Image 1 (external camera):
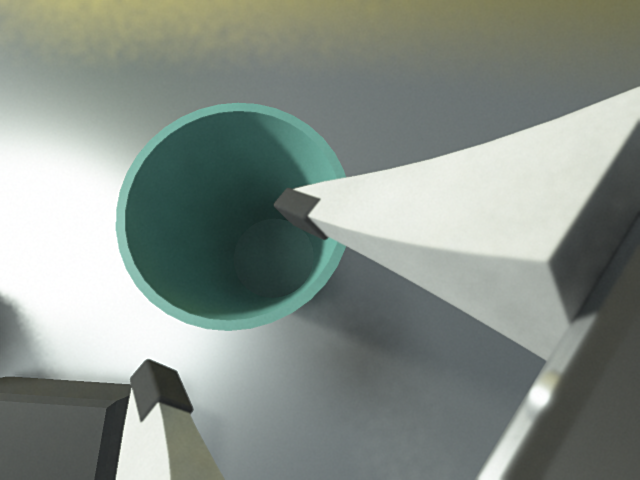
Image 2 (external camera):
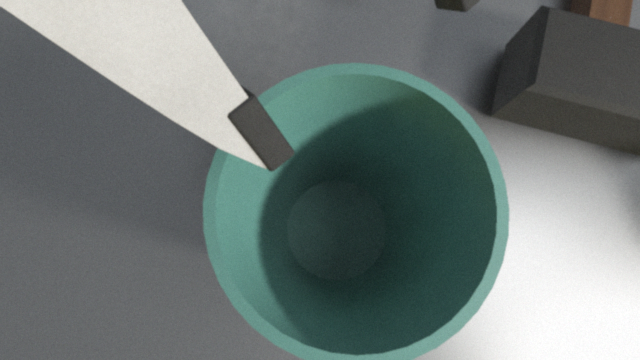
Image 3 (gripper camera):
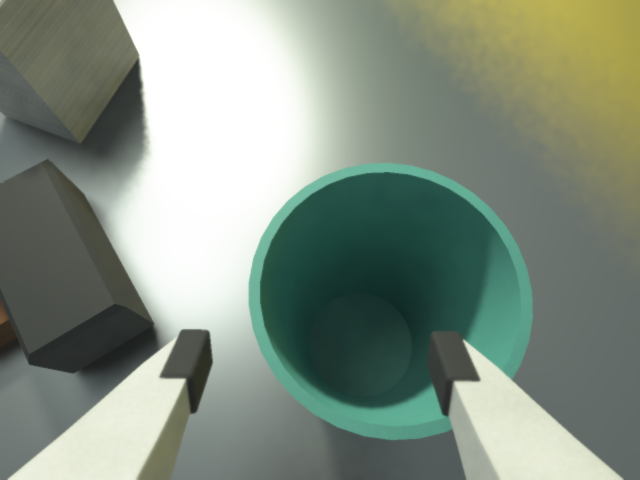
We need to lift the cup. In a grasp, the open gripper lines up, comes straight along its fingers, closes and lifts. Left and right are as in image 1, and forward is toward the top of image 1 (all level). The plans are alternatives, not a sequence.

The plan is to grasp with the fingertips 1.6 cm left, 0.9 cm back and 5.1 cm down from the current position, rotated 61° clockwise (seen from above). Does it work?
No.

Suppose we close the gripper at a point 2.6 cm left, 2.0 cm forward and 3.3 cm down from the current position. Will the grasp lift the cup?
Yes.

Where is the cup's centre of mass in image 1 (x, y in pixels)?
(260, 242)

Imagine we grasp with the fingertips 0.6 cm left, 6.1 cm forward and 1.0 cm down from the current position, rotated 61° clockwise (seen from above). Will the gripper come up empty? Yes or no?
Yes

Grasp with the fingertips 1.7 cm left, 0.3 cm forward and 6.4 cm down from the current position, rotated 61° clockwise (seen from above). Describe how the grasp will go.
A finger hits the cup on the way in.

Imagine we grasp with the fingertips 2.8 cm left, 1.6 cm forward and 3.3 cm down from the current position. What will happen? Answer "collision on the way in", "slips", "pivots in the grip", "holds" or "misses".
holds

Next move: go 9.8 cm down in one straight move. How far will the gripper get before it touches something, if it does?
About 2.7 cm

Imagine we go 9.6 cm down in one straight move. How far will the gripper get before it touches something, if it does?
About 2.7 cm

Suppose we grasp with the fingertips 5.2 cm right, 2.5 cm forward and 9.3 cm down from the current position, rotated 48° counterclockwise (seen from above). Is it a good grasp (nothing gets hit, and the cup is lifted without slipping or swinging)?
No.

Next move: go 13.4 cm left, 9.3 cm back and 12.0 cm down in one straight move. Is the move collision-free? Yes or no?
No
